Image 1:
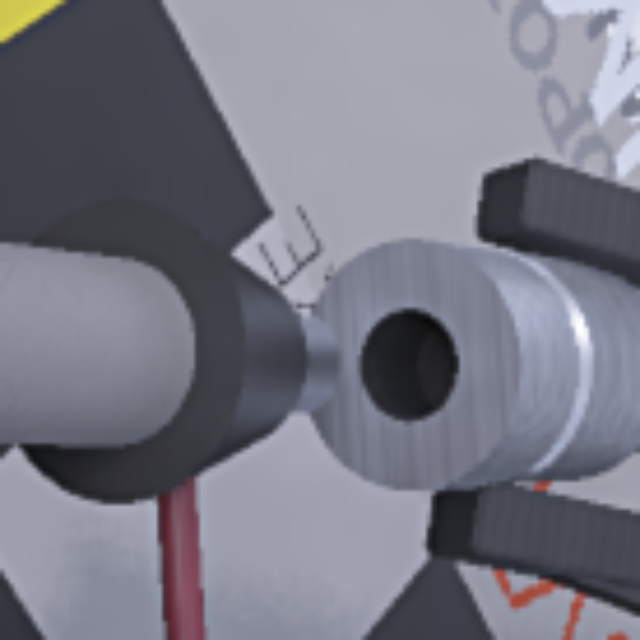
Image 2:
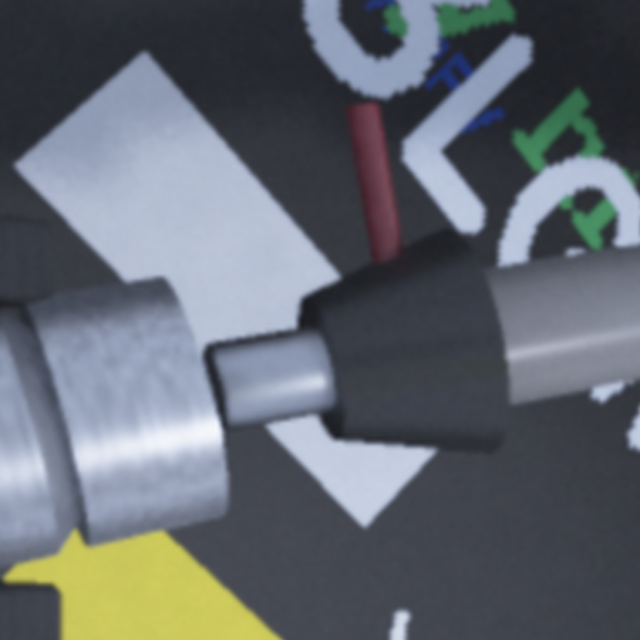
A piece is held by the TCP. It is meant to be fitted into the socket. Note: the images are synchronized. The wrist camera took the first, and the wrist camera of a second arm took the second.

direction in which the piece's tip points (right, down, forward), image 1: [0.33, 0.01, 0.94]
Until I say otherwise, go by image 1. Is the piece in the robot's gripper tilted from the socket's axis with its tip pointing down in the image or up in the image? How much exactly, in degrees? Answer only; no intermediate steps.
1° down
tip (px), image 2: (215, 387)
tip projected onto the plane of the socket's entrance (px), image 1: (324, 365)
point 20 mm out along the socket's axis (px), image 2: (482, 338)
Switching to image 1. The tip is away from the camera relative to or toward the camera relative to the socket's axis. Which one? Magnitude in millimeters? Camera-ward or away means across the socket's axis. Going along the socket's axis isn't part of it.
6.1 mm away
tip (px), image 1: (300, 364)
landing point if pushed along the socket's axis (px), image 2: (174, 396)
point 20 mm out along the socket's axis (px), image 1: (219, 358)
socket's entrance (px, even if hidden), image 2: (190, 397)
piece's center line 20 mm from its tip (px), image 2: (490, 338)
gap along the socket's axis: 2.7 mm
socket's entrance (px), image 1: (408, 365)
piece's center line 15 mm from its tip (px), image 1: (151, 354)
